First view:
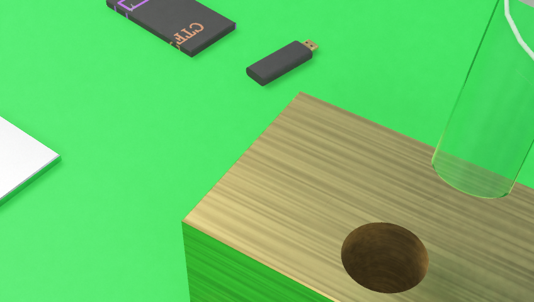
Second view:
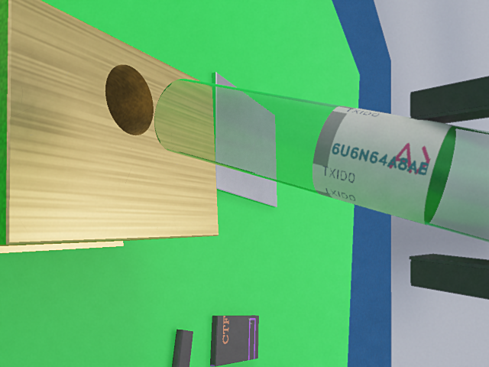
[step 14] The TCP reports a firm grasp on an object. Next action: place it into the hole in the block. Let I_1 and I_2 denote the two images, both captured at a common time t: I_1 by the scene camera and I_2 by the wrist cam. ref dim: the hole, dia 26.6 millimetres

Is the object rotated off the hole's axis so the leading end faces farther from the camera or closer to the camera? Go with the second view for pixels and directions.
Farther
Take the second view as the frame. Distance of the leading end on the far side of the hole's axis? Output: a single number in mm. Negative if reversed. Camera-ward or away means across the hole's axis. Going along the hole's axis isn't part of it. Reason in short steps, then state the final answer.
The second view: leading end at [178, 115], hole at [131, 100]
The first view: leading end at [470, 176], hole at [384, 256]
Let g be the gap along the axis, d the offset away from the second view's camera, and s the offset downward in the second view
s ≈ 8.3 mm
In the second view it looks 12.7 mm out along the axis: 0.78 g + 0.62 d - 0.02 s = 12.7
In the first view it looks 18.7 mm across the axis (right is positive): -1.0 d - 0.05 s = 18.7
Solving: g = 31.7 mm, d = -19.1 mm
=> -19.1
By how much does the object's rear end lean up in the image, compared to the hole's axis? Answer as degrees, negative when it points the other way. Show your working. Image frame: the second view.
Leading end at [178, 115]
50 mm back along its center line: [324, 149]
If it were straight, that would be at [334, 84]
The difference has a component of 59.0 px down in the image
At about 3.86 px/mm, that's 59.0 / 3.86 = 15.3 mm
Its rear end leans asin(15.3 / 50) = 18° that way, so its leading end points up in the image
=> -18
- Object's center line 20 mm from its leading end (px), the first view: [497, 114]
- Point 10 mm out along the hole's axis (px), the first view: [388, 236]
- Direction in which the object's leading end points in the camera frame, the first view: [-0.24, 0.84, 0.49]
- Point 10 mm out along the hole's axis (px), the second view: [152, 95]
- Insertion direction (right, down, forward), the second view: [-0.89, 0.10, 0.45]
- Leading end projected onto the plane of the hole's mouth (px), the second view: [102, 130]
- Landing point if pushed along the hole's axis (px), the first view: [449, 245]
